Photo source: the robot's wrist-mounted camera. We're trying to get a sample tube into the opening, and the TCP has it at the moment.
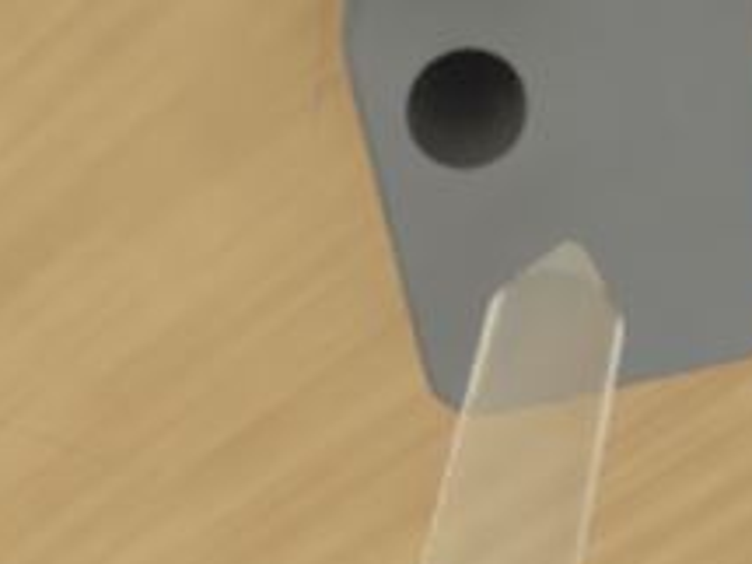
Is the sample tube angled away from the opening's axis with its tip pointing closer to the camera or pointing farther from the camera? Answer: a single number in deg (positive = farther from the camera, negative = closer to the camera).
-5
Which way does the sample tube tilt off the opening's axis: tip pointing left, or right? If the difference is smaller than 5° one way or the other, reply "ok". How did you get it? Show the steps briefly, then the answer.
Tip at (570, 256)
50 mm back along its center line: (506, 543)
If it were straight, that would be at (612, 501)
The difference has a component of 111.0 px left
At about 9.98 px/mm, that's 111.0 / 9.98 = 11.1 mm
Its tail end leans asin(11.1 / 50) = 13° that way, so its tip points right
Final answer: right
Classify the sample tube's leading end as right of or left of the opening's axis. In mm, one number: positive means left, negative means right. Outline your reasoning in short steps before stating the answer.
Tip at (570, 256), opening at (466, 110)
Gap along the axis ≈ 34.8 mm
Pushed straight in, it lands at (548, 129)
Its miss has a component of 78.8 px right
Scale that way ≈ 7.62 px/mm
Offset = 78.8 / 7.62 = 10.3 mm
Final answer: -10.3
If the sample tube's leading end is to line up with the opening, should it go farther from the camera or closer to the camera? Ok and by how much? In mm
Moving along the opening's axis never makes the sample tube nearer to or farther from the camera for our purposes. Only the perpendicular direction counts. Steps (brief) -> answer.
Tip at (570, 256), opening at (466, 110)
Gap along the axis ≈ 34.8 mm
Pushed straight in, it lands at (548, 129)
Its miss has a component of 34.4 px farther from the camera
Scale that way ≈ 7.4 px/mm
Offset = 34.4 / 7.4 = 4.6 mm
Final answer: 4.6 mm closer
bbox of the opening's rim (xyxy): [405, 48, 527, 169]
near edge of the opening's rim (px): (457, 49)
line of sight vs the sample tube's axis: 35°
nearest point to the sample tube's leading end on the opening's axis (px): (479, 236)
